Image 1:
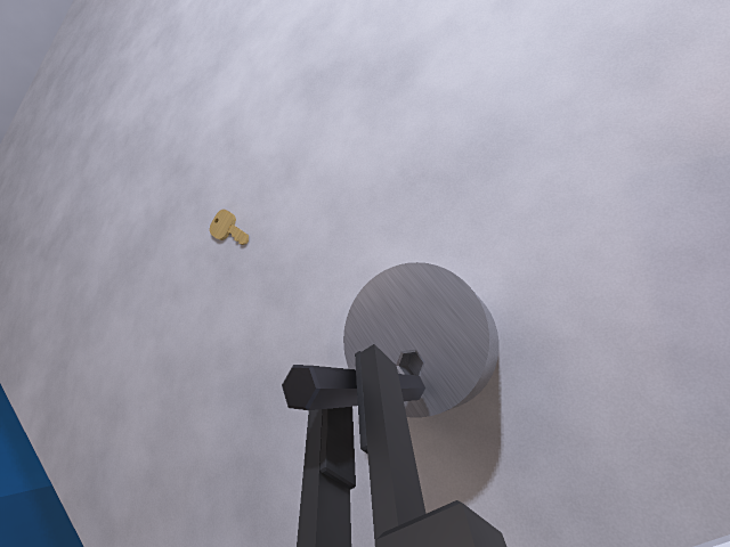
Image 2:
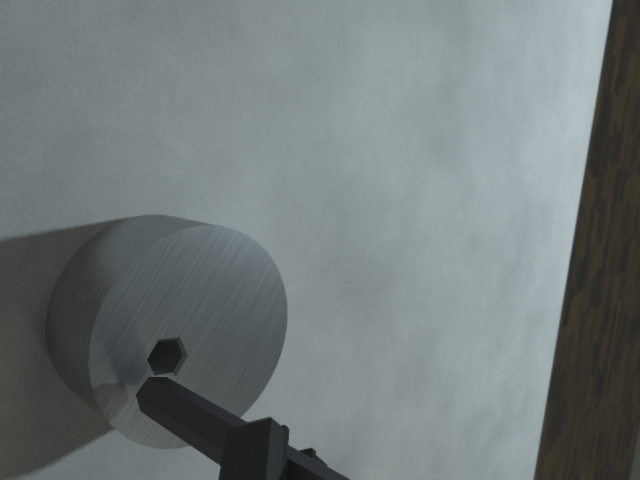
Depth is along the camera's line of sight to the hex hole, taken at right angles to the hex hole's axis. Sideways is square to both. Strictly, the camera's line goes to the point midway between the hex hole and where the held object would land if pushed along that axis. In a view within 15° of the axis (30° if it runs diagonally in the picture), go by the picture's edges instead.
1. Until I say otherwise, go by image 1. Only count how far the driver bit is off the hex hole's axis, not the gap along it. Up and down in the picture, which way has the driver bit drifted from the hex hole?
Down

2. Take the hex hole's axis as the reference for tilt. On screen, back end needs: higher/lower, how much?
Lower, 2.1°

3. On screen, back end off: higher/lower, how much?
Higher, 2.1°

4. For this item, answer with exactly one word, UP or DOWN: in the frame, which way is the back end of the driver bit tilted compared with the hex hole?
UP

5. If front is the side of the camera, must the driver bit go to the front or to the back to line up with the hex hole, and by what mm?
To the back, 2.8 mm.

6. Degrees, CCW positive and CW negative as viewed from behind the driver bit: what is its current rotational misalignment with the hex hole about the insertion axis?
-8.7°

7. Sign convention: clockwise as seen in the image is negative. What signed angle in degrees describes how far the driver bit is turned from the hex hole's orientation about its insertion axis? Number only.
-8.7

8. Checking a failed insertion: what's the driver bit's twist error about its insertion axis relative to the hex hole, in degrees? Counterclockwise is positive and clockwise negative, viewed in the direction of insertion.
-8.7°
